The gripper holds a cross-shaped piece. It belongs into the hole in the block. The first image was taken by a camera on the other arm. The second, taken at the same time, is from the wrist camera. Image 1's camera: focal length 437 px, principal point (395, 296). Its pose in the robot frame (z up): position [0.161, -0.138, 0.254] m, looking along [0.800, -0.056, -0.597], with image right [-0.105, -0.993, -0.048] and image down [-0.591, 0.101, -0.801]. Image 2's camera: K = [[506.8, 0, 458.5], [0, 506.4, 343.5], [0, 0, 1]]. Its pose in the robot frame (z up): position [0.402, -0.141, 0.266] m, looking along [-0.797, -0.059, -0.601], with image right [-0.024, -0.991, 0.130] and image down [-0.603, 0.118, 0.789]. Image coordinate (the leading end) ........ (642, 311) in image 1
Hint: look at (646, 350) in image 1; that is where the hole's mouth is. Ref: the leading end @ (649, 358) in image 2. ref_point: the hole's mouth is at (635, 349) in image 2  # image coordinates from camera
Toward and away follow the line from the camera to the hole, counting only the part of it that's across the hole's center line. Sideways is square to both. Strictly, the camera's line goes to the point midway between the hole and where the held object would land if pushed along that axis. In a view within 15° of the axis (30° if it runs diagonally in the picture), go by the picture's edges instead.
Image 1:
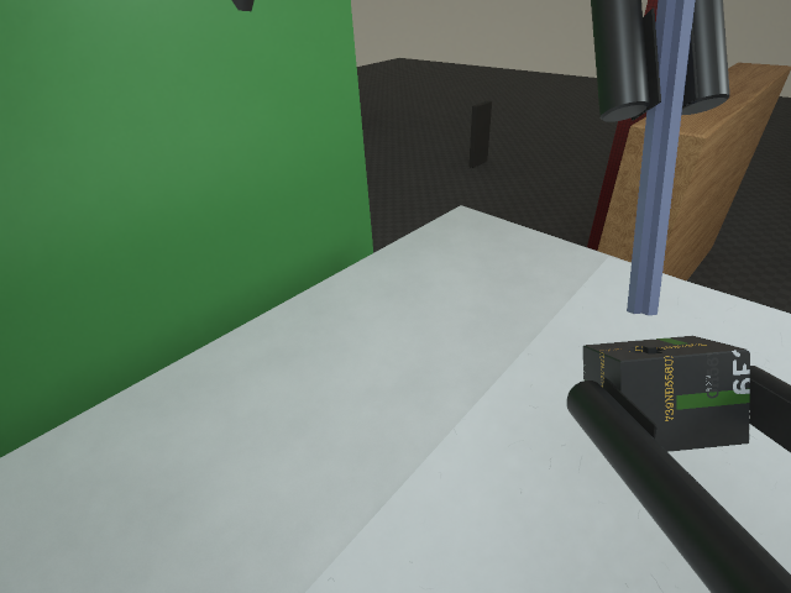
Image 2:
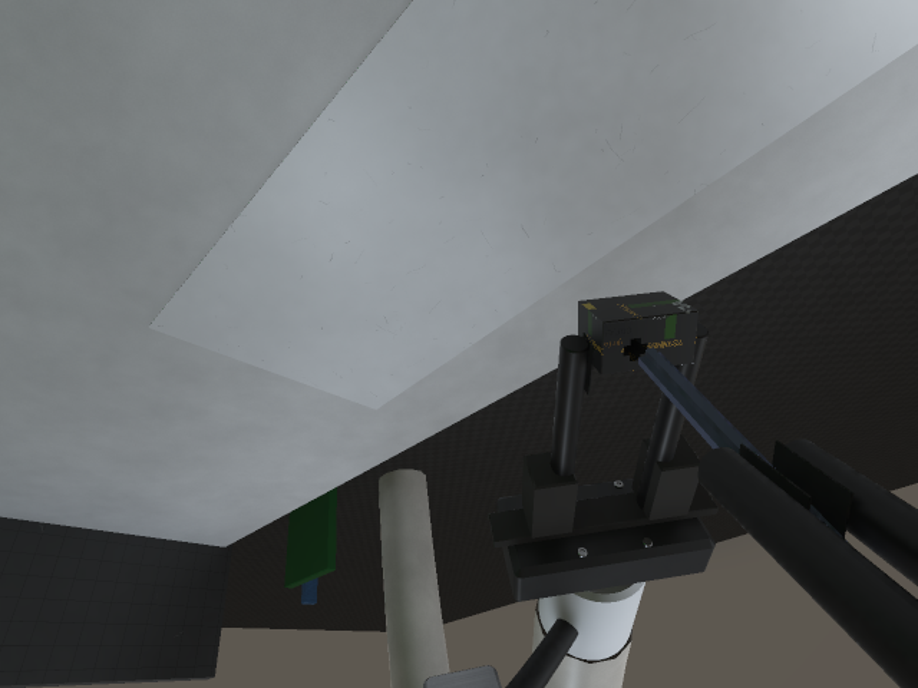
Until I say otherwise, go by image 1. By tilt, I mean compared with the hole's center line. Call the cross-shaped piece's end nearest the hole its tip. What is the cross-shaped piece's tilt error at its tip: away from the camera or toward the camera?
The tip is off by 6° away from the camera.

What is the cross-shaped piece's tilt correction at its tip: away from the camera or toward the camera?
The tip needs 6° toward the camera.

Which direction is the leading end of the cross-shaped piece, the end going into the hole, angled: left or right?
left

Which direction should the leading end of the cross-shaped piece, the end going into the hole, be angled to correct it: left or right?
right

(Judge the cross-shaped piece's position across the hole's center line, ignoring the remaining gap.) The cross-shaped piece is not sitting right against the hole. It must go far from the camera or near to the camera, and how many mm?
Near to the camera, by 1.1 mm.

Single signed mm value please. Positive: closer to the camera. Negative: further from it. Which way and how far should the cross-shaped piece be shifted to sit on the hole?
1.1

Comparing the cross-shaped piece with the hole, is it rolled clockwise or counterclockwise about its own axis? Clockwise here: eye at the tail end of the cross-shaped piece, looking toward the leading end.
Counterclockwise

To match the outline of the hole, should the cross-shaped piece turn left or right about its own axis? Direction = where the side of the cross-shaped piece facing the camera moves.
Left

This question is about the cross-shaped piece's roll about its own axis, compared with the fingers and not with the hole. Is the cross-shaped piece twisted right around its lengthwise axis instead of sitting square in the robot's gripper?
Yes

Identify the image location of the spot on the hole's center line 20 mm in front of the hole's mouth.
(644, 282)

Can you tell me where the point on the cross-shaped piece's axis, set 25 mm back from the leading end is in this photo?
(651, 226)

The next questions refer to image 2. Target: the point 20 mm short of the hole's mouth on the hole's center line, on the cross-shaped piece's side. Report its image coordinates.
(661, 371)

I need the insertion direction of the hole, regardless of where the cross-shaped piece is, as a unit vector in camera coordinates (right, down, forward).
[-0.12, -0.36, 0.92]

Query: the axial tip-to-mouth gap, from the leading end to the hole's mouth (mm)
11.3

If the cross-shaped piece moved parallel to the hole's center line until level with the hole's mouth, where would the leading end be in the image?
(635, 346)

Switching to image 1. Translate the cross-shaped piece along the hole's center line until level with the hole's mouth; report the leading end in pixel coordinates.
(642, 349)
